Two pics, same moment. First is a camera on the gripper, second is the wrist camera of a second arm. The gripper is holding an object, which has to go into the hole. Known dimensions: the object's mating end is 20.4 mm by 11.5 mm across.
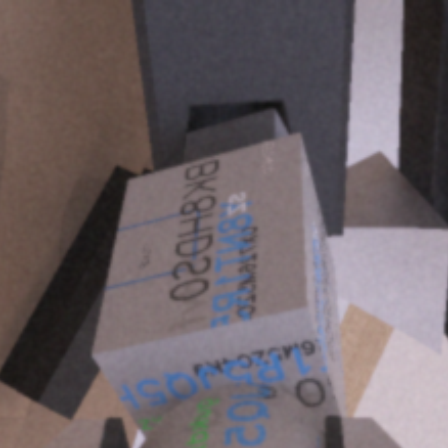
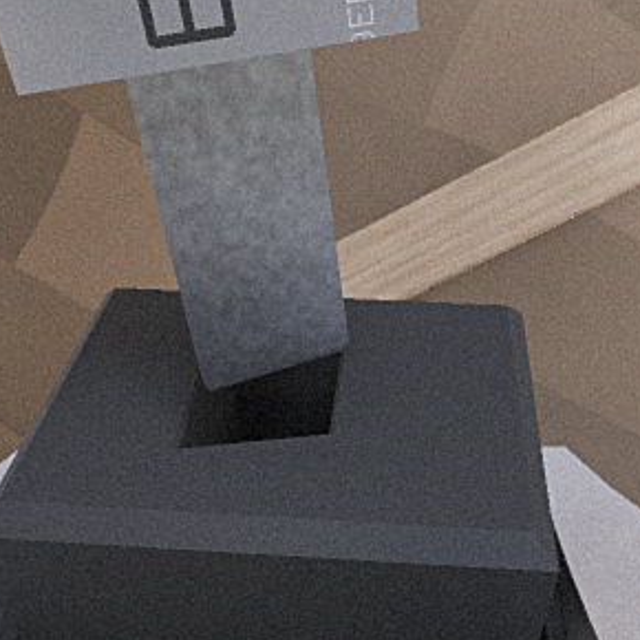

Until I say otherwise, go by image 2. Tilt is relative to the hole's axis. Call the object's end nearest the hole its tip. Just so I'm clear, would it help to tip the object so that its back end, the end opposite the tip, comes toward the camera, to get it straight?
Yes

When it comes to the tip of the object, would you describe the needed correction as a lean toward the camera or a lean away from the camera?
Away

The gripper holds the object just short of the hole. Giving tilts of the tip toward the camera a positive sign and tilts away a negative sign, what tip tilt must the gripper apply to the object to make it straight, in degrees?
-9°

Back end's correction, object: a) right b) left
a

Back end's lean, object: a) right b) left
b

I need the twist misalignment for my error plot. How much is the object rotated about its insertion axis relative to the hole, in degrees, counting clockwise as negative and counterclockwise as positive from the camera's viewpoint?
15°

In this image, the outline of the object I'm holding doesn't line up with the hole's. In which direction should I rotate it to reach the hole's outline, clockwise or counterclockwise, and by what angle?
Clockwise, 15°.

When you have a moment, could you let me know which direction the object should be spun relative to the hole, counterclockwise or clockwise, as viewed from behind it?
Clockwise
